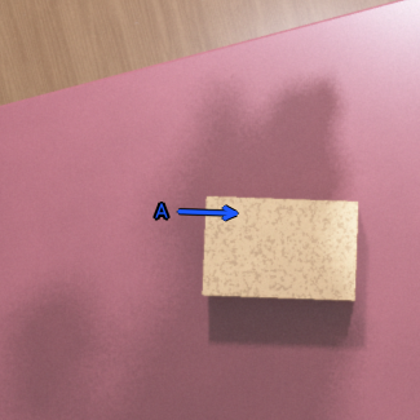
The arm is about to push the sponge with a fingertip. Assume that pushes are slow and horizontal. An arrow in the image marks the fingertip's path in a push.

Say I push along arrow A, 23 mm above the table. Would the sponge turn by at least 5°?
Yes.
